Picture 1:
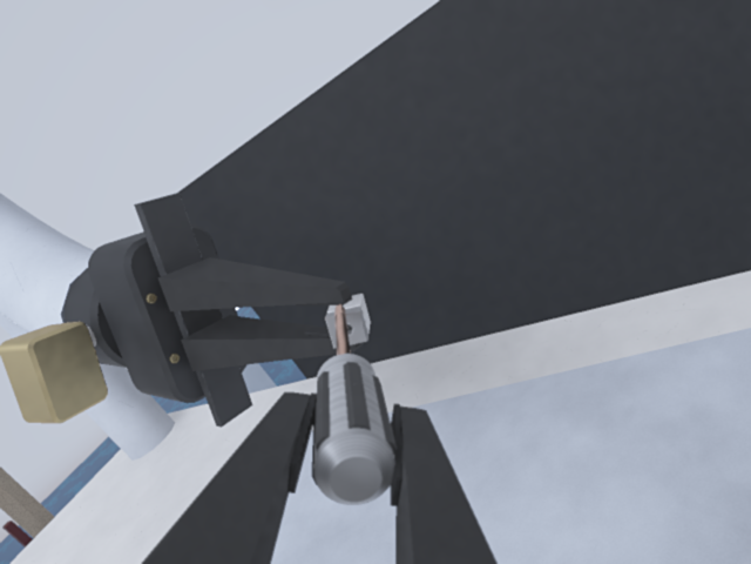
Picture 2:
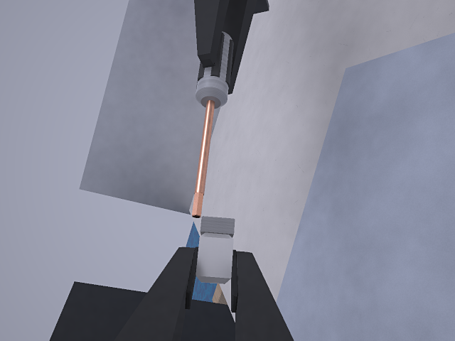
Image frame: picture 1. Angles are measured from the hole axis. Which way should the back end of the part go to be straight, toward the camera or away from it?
Away from the camera, by 3°.
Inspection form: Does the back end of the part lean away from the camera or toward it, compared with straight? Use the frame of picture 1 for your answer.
The back end leans 3° toward the camera.
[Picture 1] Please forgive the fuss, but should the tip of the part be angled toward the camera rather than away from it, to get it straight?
Yes
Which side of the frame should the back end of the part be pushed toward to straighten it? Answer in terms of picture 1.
Left
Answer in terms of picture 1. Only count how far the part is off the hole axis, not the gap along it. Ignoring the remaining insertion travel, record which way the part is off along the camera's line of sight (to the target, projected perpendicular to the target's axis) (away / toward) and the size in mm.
Toward, 7.7 mm
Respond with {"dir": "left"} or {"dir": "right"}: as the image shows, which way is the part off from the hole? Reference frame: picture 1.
{"dir": "left"}
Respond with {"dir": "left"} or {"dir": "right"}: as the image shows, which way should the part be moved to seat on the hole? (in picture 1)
{"dir": "right"}
